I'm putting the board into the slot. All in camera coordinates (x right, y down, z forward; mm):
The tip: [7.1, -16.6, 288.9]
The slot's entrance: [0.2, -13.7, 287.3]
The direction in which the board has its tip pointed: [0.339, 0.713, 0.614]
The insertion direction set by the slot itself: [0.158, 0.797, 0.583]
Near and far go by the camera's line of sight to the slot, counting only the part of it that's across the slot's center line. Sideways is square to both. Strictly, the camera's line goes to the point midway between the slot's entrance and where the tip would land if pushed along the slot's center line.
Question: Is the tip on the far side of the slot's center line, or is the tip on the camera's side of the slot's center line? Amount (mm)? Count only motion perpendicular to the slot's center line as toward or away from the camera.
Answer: far side, 2 mm
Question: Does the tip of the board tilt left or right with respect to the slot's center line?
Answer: right
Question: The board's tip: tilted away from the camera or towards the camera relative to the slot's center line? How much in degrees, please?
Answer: away, 3 deg
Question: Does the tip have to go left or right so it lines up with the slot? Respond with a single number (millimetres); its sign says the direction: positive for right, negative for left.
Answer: -7
